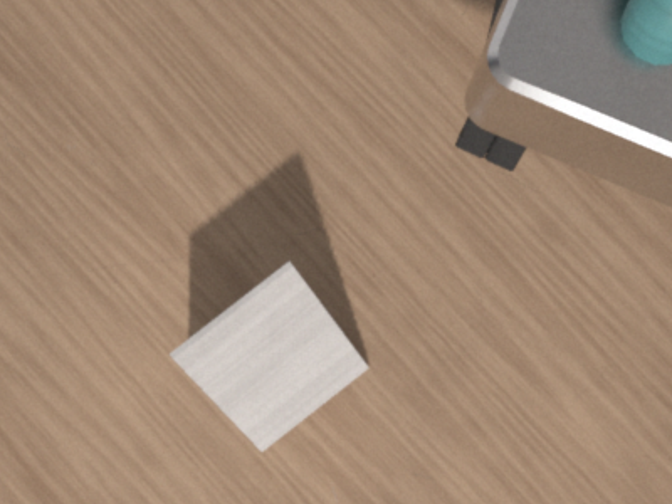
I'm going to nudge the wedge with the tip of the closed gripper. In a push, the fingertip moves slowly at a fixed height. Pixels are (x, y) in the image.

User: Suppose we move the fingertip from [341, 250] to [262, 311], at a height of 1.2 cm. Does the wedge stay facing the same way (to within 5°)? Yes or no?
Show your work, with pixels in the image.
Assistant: In the image, it goes mostly left.
The center of mass is at [264, 346].
The push's line passes above the center of mass.
Pushing left, above the center of mass, turns it counterclockwise.
Answer: No
